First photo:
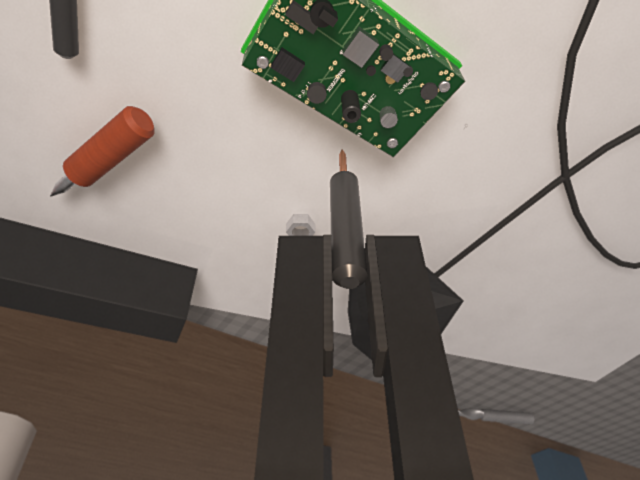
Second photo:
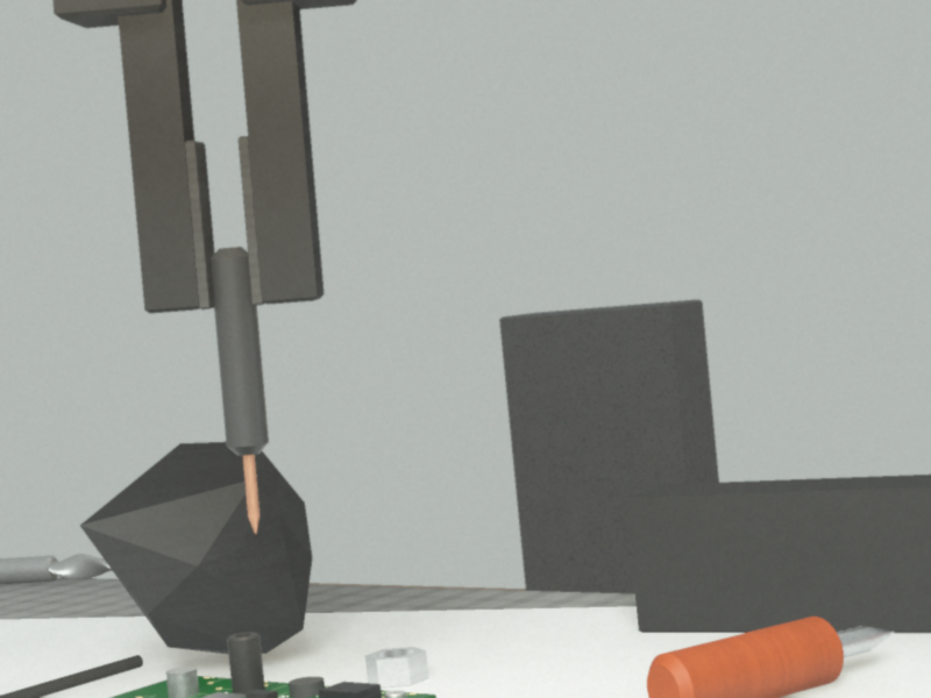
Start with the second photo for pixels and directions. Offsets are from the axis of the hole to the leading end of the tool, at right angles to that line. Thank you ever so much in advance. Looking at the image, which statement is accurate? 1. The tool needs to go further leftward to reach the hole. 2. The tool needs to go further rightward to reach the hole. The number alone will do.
1
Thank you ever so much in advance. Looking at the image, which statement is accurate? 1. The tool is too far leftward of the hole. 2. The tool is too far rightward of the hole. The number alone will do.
2
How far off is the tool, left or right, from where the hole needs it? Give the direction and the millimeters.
4.5 mm right
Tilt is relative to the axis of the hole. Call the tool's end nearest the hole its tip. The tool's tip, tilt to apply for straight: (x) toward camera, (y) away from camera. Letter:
x
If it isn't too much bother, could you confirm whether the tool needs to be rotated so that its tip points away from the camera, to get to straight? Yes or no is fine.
No
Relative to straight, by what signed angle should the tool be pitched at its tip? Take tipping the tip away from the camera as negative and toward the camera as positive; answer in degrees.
+1.8°
